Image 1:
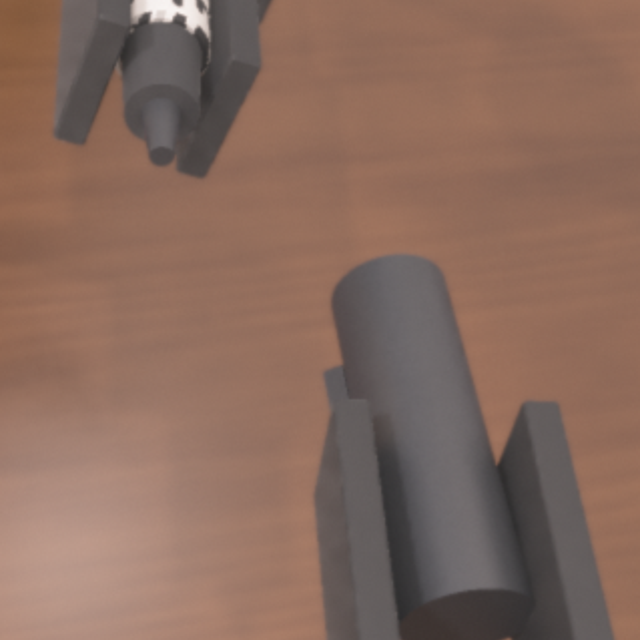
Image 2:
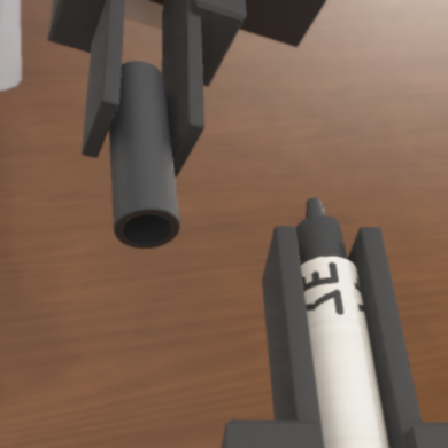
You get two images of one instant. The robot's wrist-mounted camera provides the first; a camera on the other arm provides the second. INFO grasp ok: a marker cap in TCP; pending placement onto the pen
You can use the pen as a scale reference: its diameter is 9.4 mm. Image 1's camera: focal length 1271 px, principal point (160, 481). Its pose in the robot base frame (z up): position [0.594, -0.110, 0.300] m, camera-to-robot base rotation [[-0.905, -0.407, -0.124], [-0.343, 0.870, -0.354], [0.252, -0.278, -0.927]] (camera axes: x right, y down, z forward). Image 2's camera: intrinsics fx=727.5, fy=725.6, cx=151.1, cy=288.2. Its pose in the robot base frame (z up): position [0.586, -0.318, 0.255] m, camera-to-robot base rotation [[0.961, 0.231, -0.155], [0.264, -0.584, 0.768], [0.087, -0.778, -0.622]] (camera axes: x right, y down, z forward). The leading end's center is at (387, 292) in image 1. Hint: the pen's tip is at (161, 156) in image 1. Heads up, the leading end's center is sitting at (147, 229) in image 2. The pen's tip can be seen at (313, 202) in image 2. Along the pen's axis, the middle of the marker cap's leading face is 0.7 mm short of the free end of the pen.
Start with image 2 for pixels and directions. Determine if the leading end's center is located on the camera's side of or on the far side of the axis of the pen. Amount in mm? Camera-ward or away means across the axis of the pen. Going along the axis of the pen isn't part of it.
6 mm to the far side
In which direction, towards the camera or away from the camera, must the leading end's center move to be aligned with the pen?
towards
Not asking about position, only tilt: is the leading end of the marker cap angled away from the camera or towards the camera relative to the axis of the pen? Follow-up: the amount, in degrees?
1.4° away
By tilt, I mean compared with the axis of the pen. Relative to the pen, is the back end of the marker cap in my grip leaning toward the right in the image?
No
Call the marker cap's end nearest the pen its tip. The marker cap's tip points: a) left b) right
b
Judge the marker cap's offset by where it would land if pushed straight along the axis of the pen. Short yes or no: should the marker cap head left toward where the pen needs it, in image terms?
No
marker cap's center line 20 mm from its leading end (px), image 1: (419, 424)
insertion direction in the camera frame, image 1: [0.00, -0.82, 0.57]
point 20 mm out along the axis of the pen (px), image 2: (302, 131)
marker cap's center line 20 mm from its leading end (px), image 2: (141, 159)
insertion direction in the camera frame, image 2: [-0.01, 0.83, -0.56]
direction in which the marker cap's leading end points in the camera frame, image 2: [0.07, 0.84, -0.55]
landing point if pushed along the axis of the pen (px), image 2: (146, 232)
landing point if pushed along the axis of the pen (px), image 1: (387, 288)
